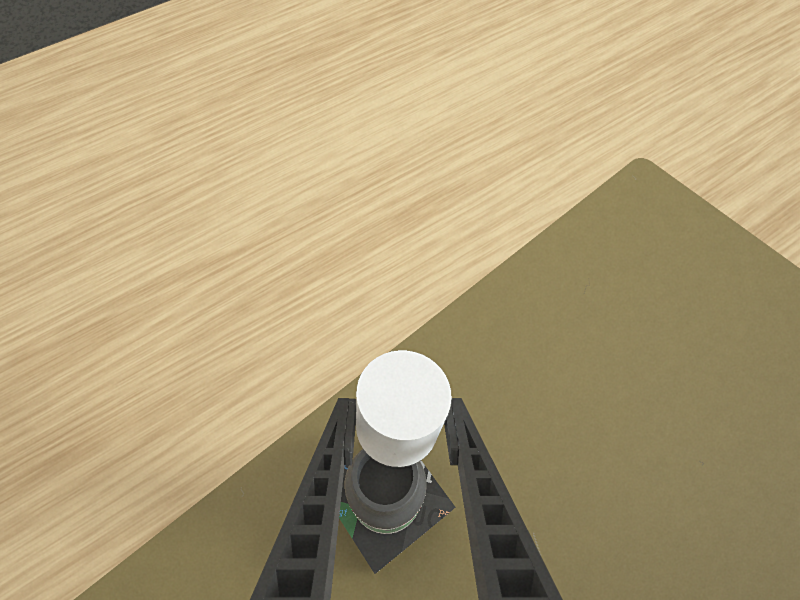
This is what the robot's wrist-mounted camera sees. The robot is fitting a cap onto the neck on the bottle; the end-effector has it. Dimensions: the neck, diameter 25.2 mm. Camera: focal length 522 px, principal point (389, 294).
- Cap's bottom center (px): (397, 425)
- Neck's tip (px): (385, 474)
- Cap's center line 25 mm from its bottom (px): (402, 399)
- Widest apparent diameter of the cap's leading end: 83 px
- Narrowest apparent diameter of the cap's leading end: 79 px
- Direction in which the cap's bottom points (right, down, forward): [-0.06, 0.55, 0.84]
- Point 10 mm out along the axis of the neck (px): (384, 470)

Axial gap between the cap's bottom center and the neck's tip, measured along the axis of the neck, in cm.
Unclear from nearly end-on: about 0.7 to 2.8 cm. A side view would settle it.
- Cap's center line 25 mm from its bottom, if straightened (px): (398, 406)
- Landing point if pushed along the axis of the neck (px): (396, 432)
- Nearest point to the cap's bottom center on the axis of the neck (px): (384, 469)

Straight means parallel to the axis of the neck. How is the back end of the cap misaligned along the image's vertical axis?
Tilted up

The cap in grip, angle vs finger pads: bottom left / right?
Left

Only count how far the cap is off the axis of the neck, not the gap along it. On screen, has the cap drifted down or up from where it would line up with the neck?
Up

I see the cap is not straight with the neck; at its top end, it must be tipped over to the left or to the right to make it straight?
It must be tipped to the left.

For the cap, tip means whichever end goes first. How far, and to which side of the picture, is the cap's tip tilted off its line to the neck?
4° to the left
